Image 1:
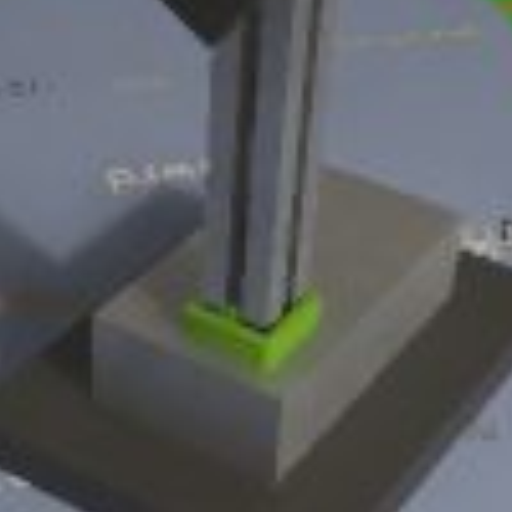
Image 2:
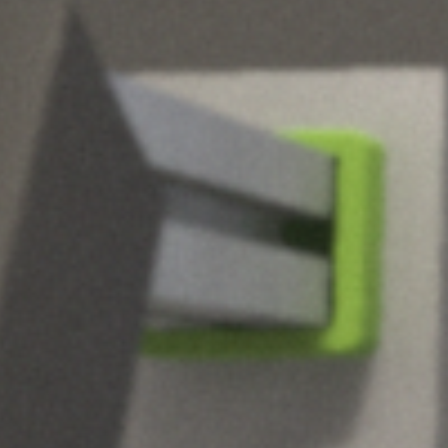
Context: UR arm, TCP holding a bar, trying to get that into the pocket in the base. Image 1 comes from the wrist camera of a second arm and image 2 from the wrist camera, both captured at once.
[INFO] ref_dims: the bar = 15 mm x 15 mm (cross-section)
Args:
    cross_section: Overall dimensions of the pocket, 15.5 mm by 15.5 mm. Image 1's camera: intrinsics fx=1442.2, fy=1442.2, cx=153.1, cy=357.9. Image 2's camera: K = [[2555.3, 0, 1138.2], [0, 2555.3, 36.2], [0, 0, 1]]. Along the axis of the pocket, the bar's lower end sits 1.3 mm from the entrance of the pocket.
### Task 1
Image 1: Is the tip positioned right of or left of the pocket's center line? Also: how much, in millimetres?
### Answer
0 mm
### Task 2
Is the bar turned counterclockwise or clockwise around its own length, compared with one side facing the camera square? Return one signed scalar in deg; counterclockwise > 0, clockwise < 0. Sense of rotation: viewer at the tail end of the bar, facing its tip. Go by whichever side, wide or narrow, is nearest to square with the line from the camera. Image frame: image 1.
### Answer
-30
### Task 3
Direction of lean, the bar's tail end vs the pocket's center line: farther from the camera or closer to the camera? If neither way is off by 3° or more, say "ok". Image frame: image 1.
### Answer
ok
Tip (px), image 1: [253, 296]
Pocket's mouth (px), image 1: [253, 301]
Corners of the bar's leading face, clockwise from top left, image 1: [199, 300], [242, 264], [307, 291], [266, 329]
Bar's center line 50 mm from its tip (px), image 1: [271, 60]
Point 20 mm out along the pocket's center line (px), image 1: [259, 214]
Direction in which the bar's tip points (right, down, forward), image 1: [-0.02, 0.78, 0.63]
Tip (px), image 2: [244, 240]
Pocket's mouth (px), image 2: [249, 243]
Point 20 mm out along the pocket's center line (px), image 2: [164, 222]
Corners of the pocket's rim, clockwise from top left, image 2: [166, 158], [339, 154], [334, 328], [158, 332]
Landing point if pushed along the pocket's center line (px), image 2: [249, 242]
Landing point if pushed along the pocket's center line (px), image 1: [253, 301]
